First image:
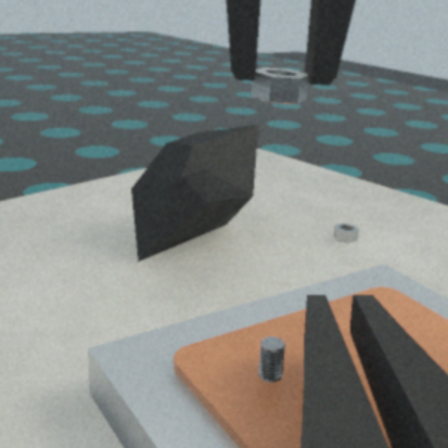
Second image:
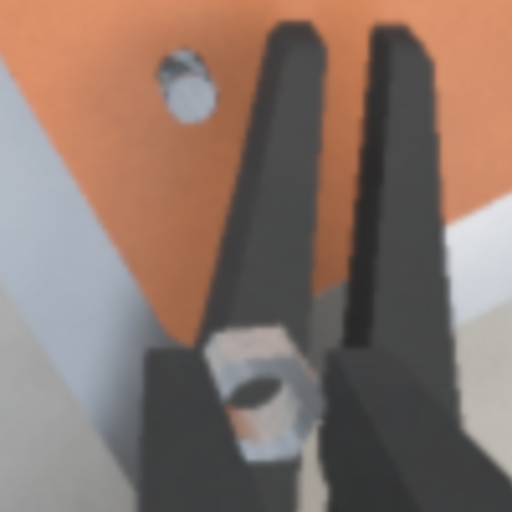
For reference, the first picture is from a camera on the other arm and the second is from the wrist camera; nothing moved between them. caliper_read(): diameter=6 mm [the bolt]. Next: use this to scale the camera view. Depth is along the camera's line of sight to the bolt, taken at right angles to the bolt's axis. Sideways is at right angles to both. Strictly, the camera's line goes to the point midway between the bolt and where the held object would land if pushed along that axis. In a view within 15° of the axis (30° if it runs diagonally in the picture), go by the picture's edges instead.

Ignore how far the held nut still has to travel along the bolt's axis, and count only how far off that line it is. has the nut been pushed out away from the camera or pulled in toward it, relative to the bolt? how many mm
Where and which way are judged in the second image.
pushed out away from the camera, 1.5 mm

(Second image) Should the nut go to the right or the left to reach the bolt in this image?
The right

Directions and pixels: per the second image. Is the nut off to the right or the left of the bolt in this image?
The left

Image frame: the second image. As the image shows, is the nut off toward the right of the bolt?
No
